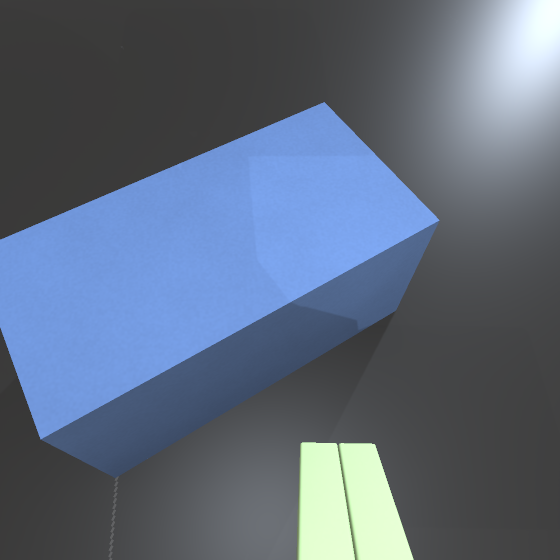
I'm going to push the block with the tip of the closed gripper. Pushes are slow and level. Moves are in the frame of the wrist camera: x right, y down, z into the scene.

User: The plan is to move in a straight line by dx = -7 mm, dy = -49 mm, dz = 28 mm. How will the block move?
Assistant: It slides, and turns counterclockwise by about 30° (seen from above).

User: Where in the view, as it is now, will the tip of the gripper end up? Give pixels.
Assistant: (297, 251)

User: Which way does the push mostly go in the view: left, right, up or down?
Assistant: up

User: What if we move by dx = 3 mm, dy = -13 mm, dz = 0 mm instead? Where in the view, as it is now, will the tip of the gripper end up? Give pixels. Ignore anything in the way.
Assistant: (348, 416)

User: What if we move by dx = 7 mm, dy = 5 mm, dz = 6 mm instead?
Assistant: (364, 490)

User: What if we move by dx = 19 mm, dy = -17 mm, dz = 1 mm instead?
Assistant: (424, 394)
